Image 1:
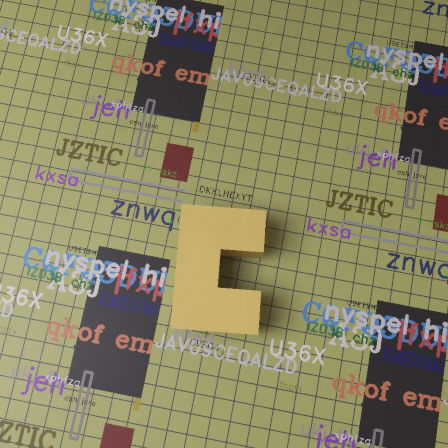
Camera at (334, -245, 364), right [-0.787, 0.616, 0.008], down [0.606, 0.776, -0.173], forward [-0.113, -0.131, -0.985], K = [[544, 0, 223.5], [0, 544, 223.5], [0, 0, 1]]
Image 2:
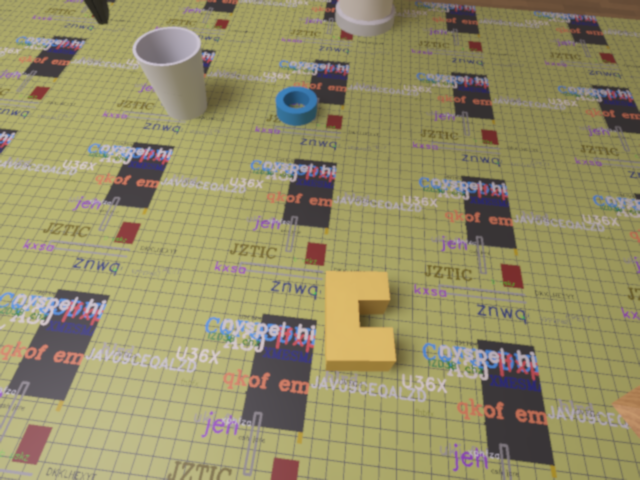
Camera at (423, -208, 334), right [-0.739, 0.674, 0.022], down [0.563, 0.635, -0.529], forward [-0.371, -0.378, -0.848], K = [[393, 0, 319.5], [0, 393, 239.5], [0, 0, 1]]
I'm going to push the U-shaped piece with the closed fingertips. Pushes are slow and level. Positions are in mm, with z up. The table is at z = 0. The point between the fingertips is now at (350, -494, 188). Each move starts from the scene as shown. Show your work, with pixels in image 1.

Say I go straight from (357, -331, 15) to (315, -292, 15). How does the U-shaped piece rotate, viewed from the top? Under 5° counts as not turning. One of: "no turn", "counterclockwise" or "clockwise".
Center of mass: (215, 270)
Path: (110, 235) to (198, 242)
Looking along the push, its line passes 17 mm left of the center of mass.
Pushing on the left turns it clockwise.
Answer: clockwise

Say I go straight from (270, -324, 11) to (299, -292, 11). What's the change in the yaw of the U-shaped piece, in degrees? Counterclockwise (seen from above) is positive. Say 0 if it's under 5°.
Center of mass: (215, 270)
Path: (222, 165) to (217, 229)
Looking along the push, its line passes 1 mm right of the center of mass.
That leaves almost no lever to turn it.
Answer: 0

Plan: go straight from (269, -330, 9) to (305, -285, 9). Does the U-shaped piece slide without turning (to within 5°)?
Center of mass: (215, 270)
Path: (218, 159) to (217, 242)
Looking along the push, its line passes 1 mm left of the center of mass.
That leaves almost no lever to turn it.
Answer: Yes
